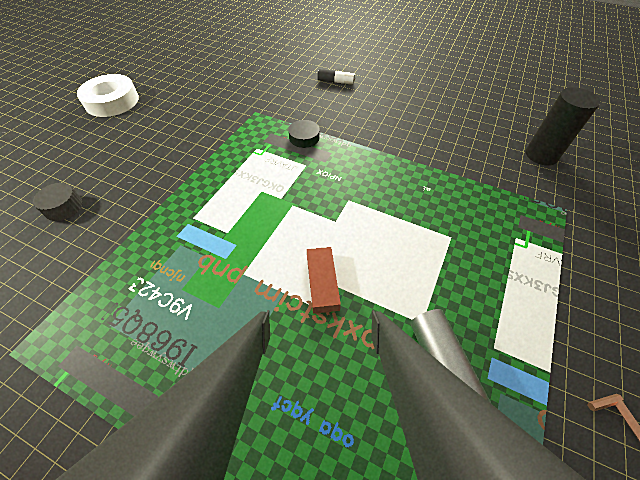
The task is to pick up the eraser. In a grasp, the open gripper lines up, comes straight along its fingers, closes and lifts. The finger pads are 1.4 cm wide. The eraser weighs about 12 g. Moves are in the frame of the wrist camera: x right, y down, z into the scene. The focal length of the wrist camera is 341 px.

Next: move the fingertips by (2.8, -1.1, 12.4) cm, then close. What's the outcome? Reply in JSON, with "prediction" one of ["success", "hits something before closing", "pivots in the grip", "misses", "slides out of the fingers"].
{"prediction": "hits something before closing"}

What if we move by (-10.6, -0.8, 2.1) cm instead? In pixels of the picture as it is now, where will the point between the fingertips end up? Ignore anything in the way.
(121, 299)
